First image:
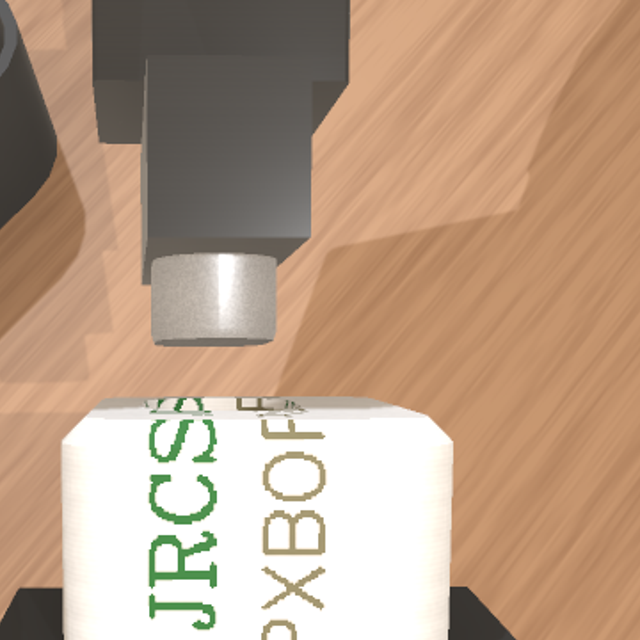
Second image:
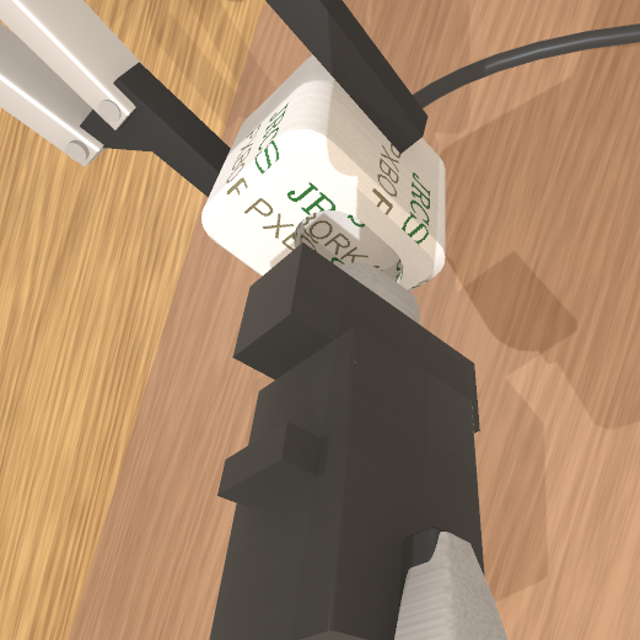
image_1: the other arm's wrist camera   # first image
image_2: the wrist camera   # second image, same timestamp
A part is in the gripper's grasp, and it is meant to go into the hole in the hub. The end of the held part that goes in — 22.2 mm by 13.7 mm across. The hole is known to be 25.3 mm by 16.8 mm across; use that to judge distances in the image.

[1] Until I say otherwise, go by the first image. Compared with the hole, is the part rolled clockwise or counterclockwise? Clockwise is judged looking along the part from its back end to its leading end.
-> counterclockwise
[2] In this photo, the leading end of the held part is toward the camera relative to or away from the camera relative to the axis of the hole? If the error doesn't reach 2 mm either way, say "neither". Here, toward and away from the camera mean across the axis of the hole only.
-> away
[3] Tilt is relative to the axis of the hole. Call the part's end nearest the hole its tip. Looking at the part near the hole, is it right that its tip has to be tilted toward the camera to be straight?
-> No
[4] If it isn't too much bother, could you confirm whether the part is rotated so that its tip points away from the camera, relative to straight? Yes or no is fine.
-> No
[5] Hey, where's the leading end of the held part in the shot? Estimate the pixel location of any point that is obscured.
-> (212, 342)
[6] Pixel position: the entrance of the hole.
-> (219, 403)
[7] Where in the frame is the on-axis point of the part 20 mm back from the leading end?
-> (211, 165)
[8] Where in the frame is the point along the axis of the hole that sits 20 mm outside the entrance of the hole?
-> (219, 216)
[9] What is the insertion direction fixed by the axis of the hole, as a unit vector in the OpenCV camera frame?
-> [0.00, 0.99, 0.12]
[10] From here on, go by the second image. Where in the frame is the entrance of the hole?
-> (349, 256)
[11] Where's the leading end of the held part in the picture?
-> (372, 296)
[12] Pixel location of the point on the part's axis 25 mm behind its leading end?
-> (366, 394)
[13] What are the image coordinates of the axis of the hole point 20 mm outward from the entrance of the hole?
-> (338, 325)
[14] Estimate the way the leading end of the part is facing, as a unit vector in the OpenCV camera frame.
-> [-0.01, -0.76, 0.65]
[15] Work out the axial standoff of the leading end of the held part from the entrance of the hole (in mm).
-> 7 mm
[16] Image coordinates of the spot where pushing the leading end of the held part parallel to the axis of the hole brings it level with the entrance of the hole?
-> (374, 275)
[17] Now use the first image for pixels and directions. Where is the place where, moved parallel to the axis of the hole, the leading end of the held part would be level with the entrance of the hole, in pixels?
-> (211, 400)
